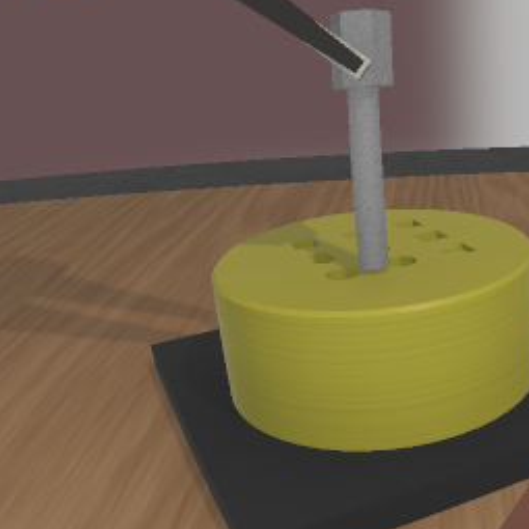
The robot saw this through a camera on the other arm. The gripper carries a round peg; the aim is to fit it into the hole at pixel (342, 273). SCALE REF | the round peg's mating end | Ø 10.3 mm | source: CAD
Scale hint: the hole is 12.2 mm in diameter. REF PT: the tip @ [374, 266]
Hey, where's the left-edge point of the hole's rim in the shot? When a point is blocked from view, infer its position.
[325, 275]

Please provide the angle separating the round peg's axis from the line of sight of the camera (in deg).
80

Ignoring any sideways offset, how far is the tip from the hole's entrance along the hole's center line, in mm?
1.5 mm

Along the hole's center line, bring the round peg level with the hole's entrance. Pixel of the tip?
[374, 271]

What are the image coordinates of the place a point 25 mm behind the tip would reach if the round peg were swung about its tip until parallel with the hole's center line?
[368, 195]

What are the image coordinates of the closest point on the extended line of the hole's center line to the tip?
[342, 269]

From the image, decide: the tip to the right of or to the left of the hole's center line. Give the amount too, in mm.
10.9 mm right

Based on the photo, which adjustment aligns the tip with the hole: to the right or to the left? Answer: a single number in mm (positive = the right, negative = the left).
-10.9

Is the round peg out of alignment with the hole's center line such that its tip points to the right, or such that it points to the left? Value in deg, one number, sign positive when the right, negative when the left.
0

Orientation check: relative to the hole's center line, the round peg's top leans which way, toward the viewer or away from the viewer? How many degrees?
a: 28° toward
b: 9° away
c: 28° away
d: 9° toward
b

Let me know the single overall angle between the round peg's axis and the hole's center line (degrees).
9
